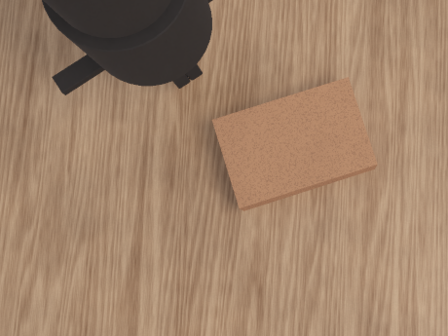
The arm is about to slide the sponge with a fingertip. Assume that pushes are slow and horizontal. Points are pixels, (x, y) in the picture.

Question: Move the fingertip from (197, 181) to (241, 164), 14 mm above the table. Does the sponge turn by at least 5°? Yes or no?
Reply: No
